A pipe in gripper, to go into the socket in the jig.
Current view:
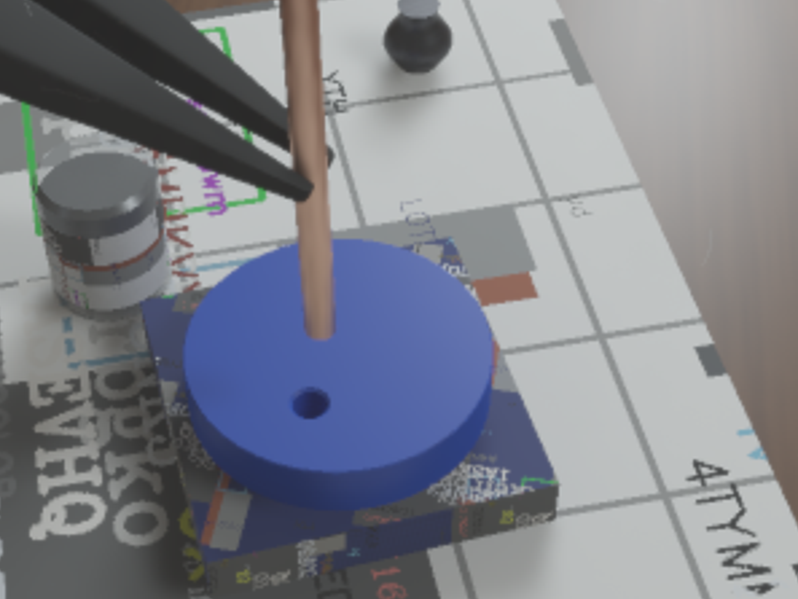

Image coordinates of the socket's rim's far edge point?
[309, 389]
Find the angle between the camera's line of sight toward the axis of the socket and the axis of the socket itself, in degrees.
39
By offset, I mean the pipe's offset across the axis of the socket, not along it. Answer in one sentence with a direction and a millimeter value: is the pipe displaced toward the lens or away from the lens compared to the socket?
It is displaced 2 mm toward the lens.
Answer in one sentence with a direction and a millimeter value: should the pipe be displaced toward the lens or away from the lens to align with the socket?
It should be displaced 2 mm away from the lens.
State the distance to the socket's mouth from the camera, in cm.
43.9 cm
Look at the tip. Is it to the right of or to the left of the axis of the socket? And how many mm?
4 mm right
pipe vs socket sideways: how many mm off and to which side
4 mm, right
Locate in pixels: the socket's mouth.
[309, 403]
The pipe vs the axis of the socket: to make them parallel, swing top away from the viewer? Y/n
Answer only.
yes
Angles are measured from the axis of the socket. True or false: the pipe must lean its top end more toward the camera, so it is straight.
False
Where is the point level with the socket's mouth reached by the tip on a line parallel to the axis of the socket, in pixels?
[323, 407]
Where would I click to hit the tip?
[320, 327]
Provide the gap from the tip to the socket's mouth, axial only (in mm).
31
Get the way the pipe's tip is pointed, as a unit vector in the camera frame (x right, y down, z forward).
[0.08, 0.64, 0.77]
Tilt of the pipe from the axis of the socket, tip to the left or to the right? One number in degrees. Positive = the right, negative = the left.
1
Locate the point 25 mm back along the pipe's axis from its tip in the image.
[315, 258]
